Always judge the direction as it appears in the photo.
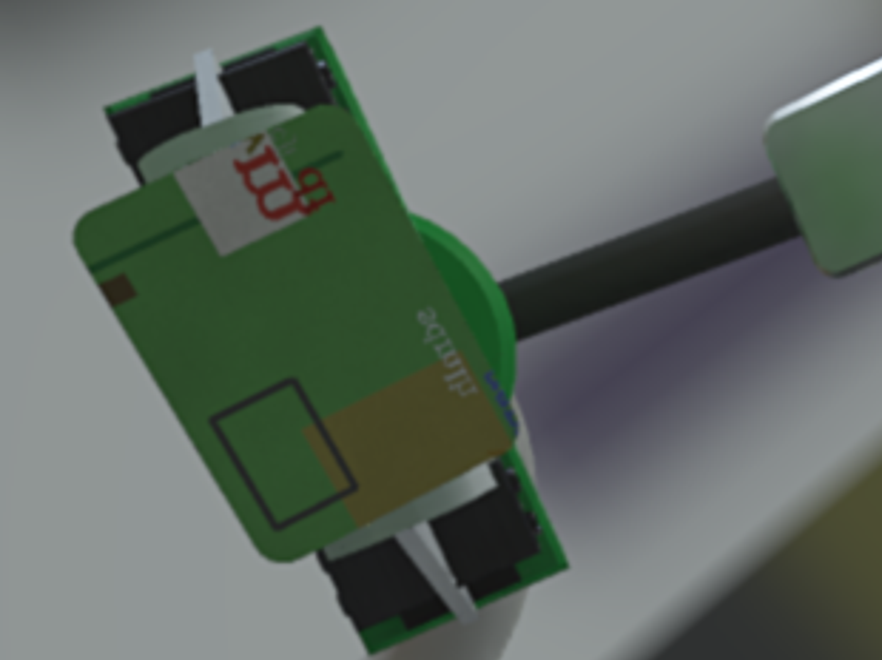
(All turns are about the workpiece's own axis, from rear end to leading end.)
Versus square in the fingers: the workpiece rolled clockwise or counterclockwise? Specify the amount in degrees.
Counterclockwise, 4°
